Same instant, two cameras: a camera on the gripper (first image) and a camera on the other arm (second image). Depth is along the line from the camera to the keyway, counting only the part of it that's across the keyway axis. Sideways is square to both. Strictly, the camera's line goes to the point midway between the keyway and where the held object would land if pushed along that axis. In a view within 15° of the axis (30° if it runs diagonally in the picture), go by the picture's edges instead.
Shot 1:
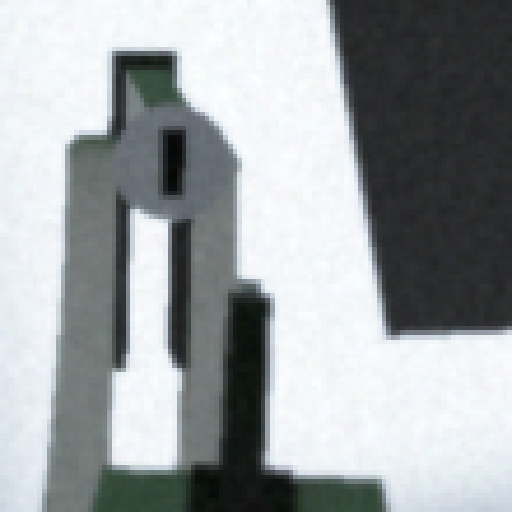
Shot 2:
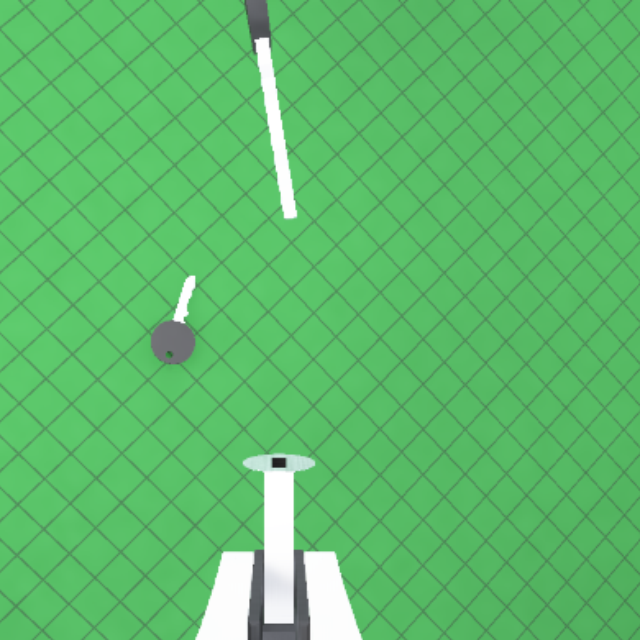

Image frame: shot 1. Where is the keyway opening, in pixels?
(172, 163)

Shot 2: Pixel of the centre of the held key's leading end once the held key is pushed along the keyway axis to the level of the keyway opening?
(290, 466)

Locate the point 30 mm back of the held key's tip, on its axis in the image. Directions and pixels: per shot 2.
(259, 26)

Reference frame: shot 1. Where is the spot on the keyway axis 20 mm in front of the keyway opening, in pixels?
(196, 210)

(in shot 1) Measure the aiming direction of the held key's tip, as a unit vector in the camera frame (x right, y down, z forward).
[0.00, -0.16, 0.99]

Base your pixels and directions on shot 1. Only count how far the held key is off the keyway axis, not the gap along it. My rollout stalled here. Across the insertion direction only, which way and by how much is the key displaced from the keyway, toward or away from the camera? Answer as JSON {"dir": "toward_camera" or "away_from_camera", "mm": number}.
{"dir": "away_from_camera", "mm": 3.5}

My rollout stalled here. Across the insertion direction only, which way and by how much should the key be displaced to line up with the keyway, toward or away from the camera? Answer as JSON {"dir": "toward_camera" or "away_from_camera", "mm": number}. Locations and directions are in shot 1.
{"dir": "toward_camera", "mm": 3.5}

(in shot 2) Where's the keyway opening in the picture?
(278, 462)

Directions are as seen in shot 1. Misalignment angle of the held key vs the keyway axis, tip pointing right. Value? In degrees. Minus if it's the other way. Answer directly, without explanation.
8

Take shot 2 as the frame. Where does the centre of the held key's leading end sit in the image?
(290, 218)

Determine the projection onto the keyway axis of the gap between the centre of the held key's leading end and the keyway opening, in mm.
42.0 mm

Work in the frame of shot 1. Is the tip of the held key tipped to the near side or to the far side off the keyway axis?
Far side

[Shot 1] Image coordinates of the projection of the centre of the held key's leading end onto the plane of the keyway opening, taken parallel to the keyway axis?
(189, 189)

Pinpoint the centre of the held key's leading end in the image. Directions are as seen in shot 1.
(250, 307)

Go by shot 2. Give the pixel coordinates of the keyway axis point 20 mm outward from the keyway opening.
(278, 350)

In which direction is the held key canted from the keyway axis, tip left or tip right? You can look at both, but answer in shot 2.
Right

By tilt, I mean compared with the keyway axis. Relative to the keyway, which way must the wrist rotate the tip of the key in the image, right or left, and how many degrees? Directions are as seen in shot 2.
Left, 10 degrees

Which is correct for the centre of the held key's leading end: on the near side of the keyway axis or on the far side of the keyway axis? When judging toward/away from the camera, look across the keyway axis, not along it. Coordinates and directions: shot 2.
Near side

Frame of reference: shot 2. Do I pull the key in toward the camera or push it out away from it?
Push it out away from the camera, 2.9 mm.
